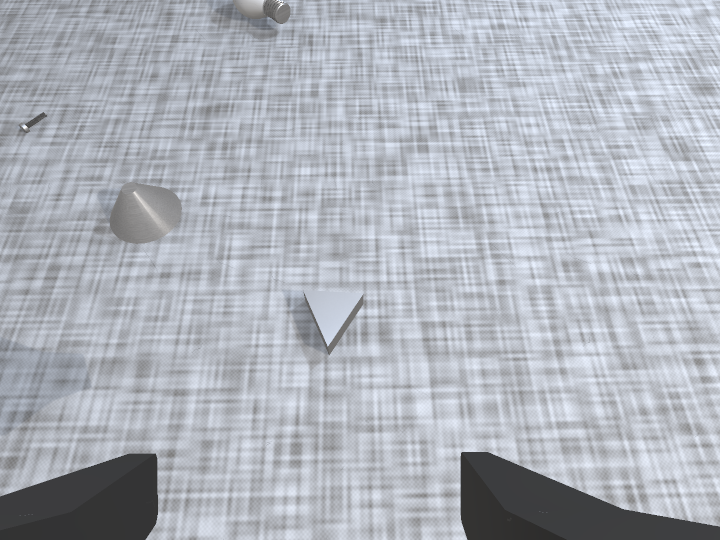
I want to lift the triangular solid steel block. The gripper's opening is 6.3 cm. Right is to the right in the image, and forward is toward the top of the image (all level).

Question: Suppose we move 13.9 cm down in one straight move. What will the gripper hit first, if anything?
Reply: Nothing

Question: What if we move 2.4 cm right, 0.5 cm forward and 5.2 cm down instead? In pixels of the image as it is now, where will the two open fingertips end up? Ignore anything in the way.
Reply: (299, 484) and (504, 483)

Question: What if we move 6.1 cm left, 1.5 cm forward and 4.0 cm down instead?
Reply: (8, 444) and (222, 443)
